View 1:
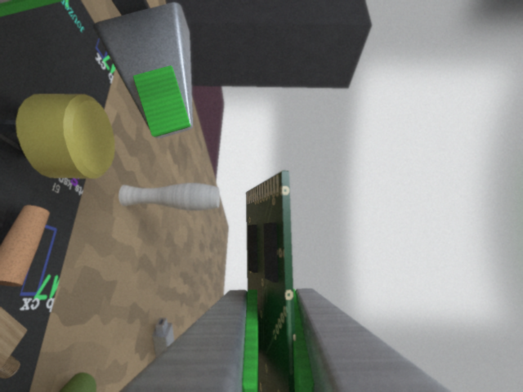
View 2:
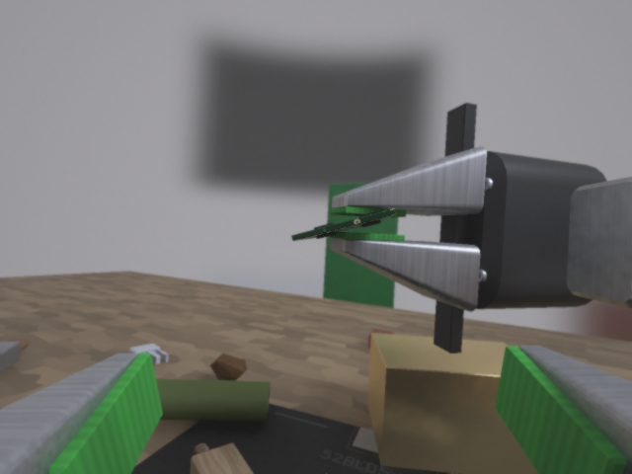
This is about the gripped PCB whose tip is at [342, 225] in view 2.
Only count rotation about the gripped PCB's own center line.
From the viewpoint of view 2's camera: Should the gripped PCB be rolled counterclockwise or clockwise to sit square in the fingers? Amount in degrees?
Clockwise, 17.3°

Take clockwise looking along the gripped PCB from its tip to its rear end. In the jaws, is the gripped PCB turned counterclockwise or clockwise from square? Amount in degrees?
Counterclockwise, 17.3°

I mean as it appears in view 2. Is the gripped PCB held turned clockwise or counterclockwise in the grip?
Counterclockwise

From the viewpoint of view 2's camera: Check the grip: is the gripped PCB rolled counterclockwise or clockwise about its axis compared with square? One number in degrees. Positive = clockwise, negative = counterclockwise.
-17.3
